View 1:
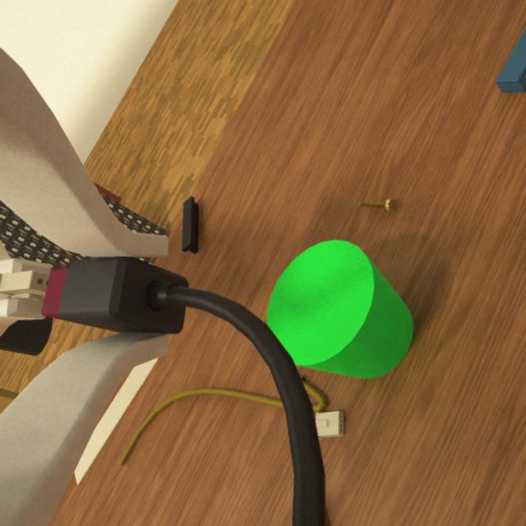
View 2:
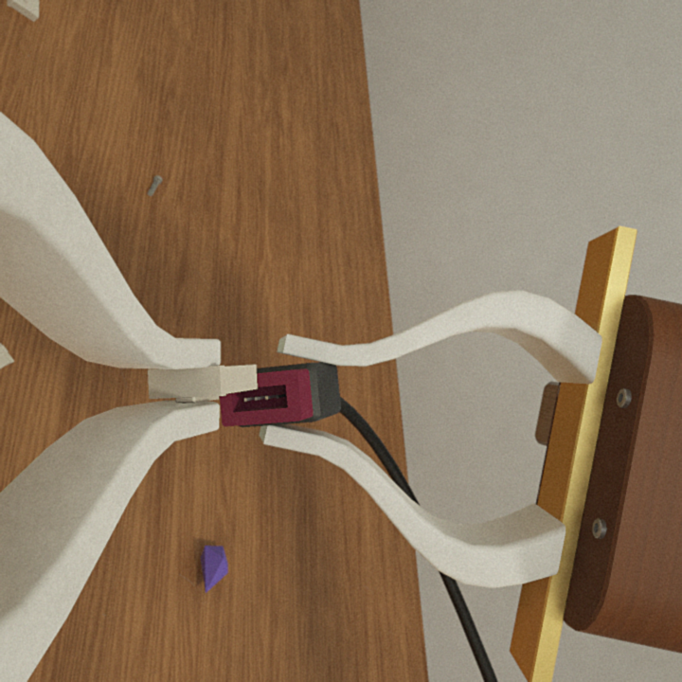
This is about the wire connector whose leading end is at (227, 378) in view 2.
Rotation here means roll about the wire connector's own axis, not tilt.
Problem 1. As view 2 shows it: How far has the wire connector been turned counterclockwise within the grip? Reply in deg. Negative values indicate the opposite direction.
+4
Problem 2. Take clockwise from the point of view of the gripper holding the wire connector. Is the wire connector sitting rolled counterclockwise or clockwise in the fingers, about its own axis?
counterclockwise
